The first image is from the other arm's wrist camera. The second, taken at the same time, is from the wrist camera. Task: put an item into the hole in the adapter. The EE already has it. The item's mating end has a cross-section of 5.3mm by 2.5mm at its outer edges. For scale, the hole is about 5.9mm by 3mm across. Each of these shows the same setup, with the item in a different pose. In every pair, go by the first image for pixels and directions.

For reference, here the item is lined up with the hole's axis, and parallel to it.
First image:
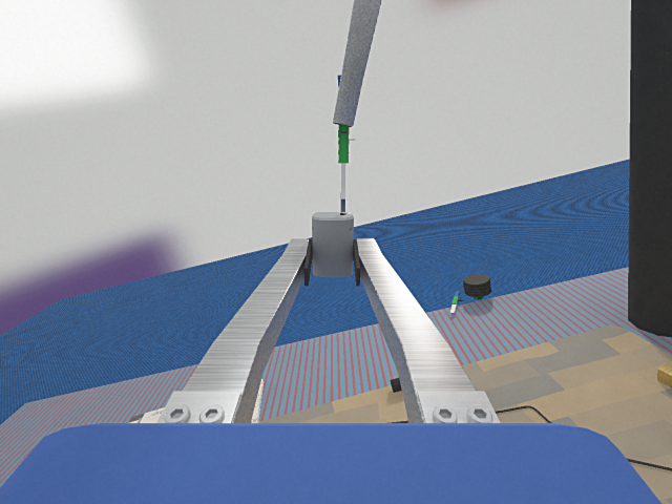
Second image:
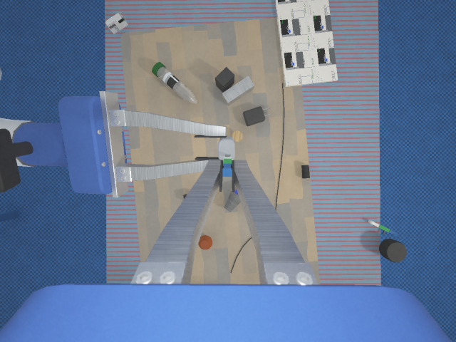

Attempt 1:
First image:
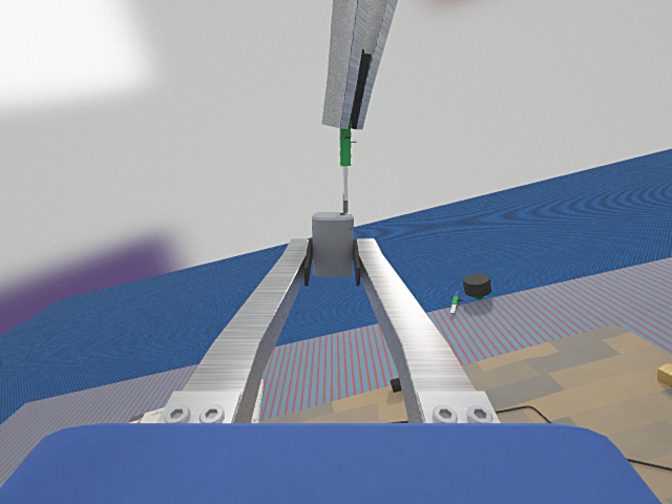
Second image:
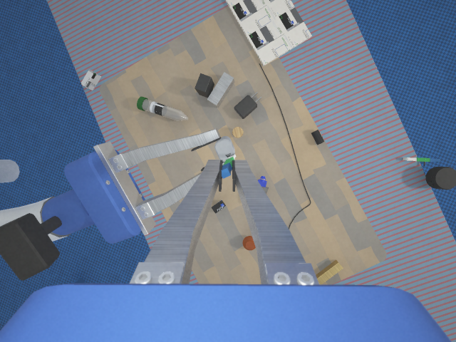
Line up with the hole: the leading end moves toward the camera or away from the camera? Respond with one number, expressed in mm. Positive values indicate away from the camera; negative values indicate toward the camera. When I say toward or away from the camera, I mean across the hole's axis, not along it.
-4.3
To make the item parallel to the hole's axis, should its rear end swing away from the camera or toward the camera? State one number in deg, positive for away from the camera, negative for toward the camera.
6
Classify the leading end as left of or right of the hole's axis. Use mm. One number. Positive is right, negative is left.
1.3
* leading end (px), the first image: (345, 211)

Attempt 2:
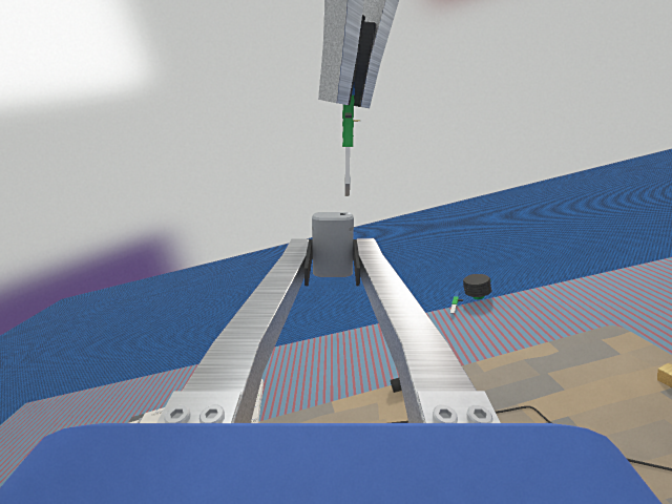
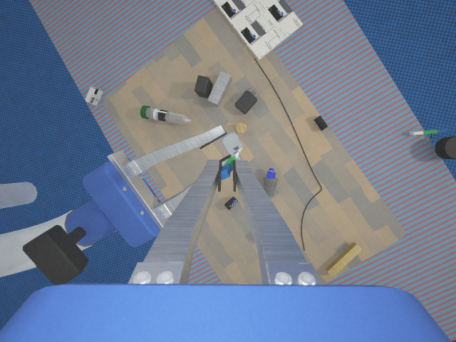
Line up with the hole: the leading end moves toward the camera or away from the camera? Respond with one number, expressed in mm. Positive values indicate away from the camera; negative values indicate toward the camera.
1.3
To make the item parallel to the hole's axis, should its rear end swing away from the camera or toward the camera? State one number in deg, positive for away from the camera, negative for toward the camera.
11
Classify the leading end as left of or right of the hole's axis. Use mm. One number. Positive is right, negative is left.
2.2
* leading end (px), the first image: (347, 194)

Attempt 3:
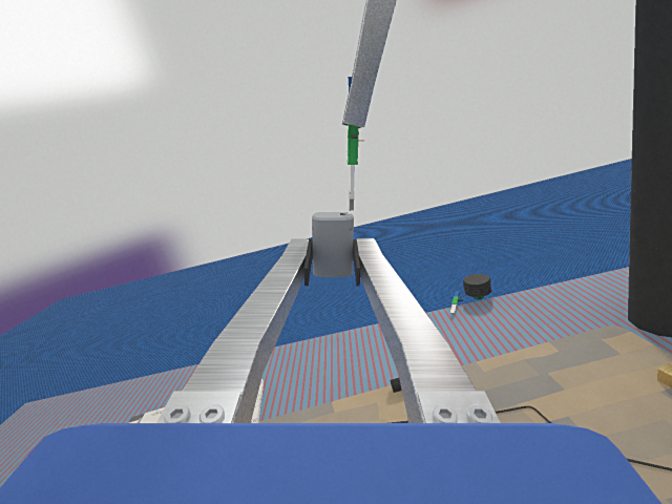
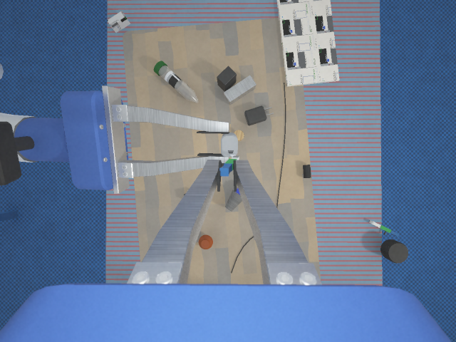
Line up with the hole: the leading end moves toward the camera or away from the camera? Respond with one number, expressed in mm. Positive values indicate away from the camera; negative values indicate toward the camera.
-6.1
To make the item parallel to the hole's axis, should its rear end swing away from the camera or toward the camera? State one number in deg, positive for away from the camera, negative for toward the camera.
10
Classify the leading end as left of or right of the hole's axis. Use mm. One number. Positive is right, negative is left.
4.5
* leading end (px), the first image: (351, 209)
